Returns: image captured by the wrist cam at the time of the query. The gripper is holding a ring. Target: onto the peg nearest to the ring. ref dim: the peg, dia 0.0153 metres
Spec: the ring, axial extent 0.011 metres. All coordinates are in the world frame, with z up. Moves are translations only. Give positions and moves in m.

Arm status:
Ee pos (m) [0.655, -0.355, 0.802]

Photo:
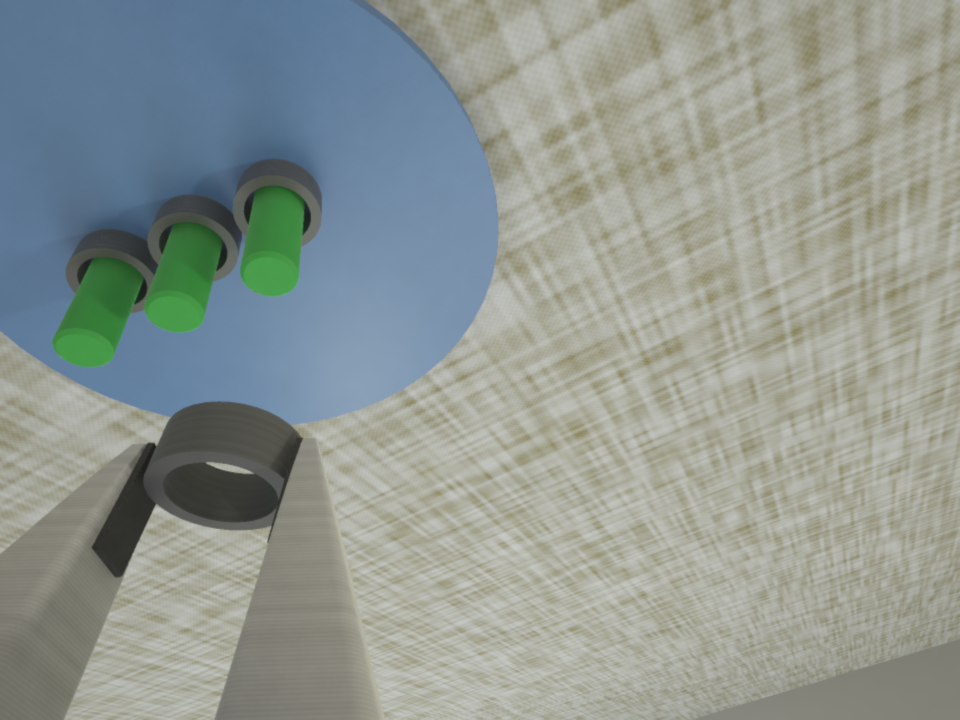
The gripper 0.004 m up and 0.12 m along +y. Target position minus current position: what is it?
[0.000, 0.120, 0.004]
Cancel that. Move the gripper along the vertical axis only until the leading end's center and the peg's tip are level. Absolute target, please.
[0.655, -0.355, 0.742]
